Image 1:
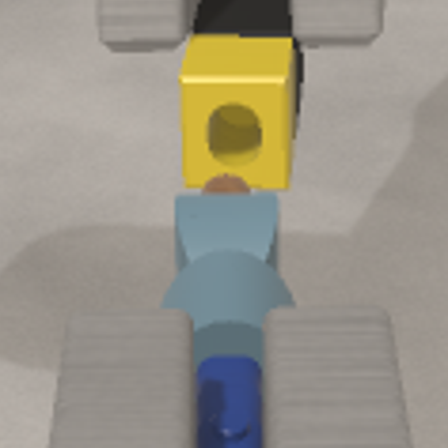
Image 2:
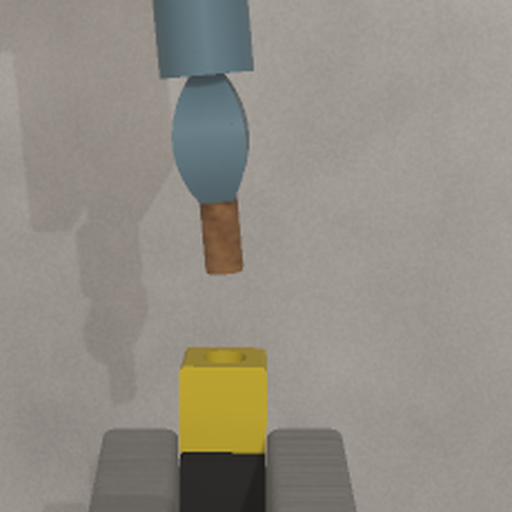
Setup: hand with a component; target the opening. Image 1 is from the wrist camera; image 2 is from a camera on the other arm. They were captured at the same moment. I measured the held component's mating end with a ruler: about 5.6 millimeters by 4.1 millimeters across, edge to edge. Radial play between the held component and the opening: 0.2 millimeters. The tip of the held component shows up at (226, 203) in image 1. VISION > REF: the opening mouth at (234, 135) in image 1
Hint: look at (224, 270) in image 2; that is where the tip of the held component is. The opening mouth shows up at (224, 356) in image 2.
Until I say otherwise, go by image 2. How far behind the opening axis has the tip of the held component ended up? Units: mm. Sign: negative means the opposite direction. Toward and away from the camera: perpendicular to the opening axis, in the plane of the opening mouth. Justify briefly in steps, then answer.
Image 2: tip at (224, 270), opening at (224, 356)
Image 1: tip at (226, 203), opening at (234, 135)
Let g be the gap along the axis, d the offset away from image 2's camera, and s the offset to the right in image 2
s ≈ -0.1 mm
In image 2 it looks 9.3 mm out along the axis: 0.98 g + 0.22 d = 9.3
In image 1 it looks 5.5 mm out along the axis: 0.45 g + 0.87 d + 0.2 s = 5.5
Solving: g = 9.1 mm, d = 1.6 mm
Answer: 1.6

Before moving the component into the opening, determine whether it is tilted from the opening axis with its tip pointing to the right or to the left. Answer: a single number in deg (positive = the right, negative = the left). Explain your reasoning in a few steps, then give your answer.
Tip at (224, 270)
20 mm back along its center line: (208, 87)
If it were straight, that would be at (226, 86)
The difference has a component of 18.0 px to the left
At about 9.26 px/mm, that's 18.0 / 9.26 = 1.9 mm
Its tail end leans asin(1.9 / 20) = 5° that way, so its tip points to the right
Answer: 5

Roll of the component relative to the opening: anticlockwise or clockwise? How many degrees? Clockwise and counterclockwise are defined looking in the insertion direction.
clockwise, 1°
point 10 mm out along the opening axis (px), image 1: (223, 191)
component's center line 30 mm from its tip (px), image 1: (229, 409)
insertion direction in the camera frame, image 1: [0.09, -0.33, 0.94]
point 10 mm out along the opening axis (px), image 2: (225, 265)
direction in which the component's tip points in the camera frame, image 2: [0.09, 0.99, 0.09]
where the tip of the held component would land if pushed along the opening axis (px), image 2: (224, 353)
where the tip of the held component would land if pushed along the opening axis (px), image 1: (236, 151)
